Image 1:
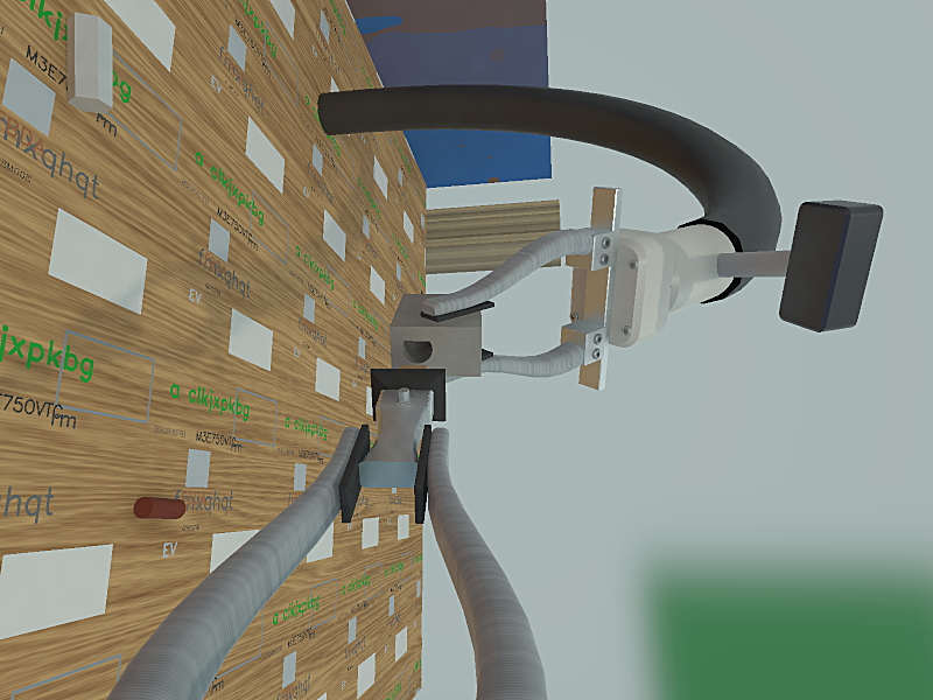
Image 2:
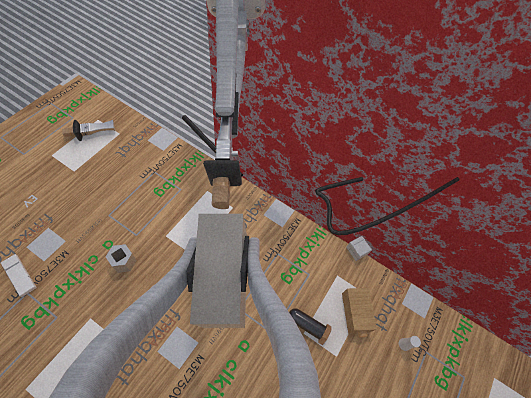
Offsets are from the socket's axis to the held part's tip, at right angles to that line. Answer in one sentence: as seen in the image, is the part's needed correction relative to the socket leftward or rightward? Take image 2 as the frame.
Its needed correction is rightward.
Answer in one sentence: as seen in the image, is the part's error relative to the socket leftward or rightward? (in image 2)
Its error is leftward.
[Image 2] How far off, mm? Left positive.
4 mm
